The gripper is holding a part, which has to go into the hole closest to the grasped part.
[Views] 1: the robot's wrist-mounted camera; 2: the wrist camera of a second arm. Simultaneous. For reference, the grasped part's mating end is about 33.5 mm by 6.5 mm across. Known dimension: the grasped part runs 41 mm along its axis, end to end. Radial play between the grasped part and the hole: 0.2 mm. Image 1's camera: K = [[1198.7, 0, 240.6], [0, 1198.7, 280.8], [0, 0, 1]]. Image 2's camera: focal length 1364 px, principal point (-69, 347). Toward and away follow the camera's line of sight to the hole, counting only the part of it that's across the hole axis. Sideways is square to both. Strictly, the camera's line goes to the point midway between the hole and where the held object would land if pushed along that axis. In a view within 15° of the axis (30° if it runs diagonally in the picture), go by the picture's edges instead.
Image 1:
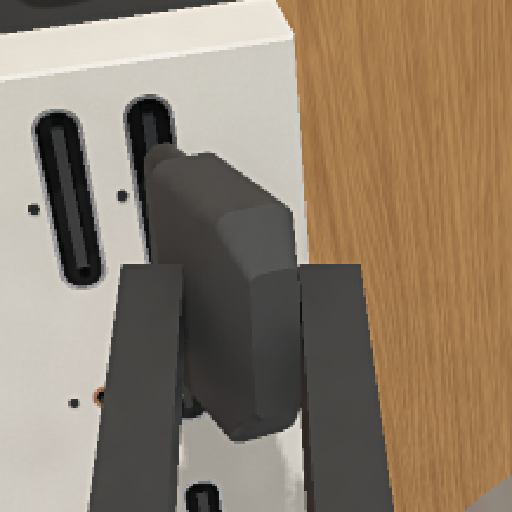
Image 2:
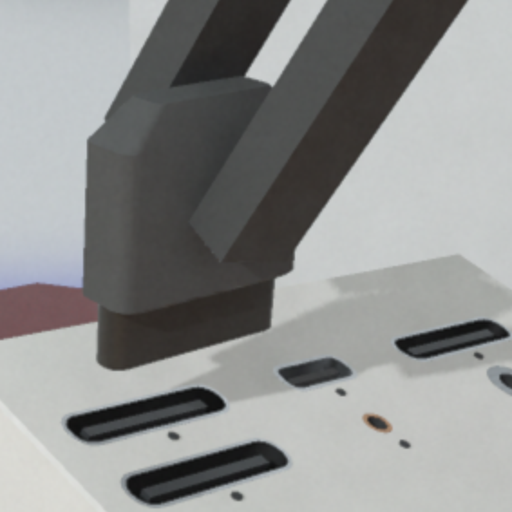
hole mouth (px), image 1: (158, 189)
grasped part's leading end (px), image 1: (168, 241)
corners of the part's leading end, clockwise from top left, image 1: (141, 147), (180, 140), (193, 327), (157, 335)
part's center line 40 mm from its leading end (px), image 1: (273, 341)
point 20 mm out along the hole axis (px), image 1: (170, 248)
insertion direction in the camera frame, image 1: [-0.15, -0.53, 0.84]
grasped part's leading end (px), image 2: (185, 343)
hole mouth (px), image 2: (148, 413)
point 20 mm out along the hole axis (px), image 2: (188, 314)
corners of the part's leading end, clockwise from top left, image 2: (89, 359), (250, 315), (278, 328), (114, 374)
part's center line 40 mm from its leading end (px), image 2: (201, 97)
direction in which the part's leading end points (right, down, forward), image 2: [0.02, 0.91, 0.42]
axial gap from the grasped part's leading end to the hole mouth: 13.9 mm
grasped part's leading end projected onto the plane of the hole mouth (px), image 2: (158, 411)
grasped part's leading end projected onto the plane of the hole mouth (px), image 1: (160, 201)
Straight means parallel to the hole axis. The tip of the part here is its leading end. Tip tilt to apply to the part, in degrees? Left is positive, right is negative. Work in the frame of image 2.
+17°
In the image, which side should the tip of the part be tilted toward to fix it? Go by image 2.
Left
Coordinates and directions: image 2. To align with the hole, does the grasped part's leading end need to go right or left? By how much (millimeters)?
left, 1.3 mm
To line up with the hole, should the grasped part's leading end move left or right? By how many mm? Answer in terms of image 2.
left, 1.3 mm
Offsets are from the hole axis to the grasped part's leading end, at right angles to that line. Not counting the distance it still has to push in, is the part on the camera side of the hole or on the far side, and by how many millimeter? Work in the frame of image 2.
On the far side, 1.8 mm.
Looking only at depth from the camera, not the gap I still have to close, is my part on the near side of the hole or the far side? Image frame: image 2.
It's on the far side.
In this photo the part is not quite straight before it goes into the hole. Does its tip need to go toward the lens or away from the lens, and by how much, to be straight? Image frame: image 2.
Away from the lens, 4°
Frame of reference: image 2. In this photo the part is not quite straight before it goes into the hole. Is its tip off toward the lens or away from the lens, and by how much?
Toward the lens, 4°
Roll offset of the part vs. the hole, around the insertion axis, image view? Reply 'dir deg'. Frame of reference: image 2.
cw 5
